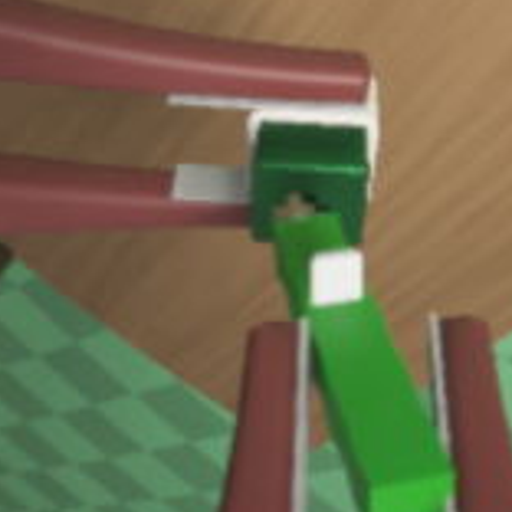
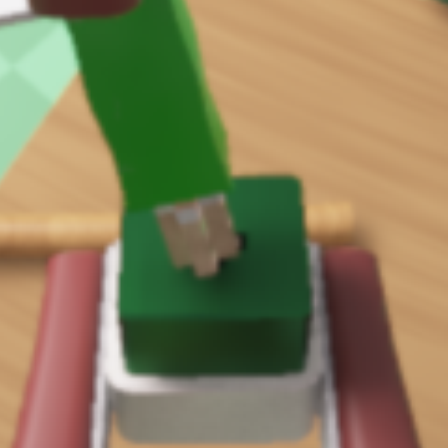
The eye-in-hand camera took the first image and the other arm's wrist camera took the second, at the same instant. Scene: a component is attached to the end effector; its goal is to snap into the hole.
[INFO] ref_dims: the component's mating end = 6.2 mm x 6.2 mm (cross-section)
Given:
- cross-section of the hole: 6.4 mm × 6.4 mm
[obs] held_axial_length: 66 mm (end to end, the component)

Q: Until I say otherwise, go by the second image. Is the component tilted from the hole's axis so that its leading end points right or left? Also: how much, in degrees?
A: 14 degrees right

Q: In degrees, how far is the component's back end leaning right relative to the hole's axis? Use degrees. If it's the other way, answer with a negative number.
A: -14

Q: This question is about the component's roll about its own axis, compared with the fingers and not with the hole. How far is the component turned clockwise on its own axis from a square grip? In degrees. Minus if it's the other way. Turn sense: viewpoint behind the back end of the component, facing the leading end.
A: +1

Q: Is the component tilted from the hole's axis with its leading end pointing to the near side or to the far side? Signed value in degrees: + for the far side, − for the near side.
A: -13

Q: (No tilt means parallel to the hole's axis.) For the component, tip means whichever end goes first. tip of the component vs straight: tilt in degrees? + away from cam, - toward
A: -13°

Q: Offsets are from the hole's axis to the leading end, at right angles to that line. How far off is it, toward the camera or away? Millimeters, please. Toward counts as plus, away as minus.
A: +3 mm

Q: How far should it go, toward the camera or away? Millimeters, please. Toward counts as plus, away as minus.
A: -3 mm
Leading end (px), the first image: (292, 209)
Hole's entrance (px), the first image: (308, 209)
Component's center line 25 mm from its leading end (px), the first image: (327, 299)
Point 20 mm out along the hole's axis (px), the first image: (305, 302)
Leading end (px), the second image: (206, 255)
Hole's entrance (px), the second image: (213, 241)
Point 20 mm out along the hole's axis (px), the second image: (212, 101)
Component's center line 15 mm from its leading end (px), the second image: (165, 133)
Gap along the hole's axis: 1 mm
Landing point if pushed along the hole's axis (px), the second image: (206, 261)
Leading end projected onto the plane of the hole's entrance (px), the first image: (292, 205)

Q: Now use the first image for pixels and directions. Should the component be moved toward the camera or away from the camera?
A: away from the camera
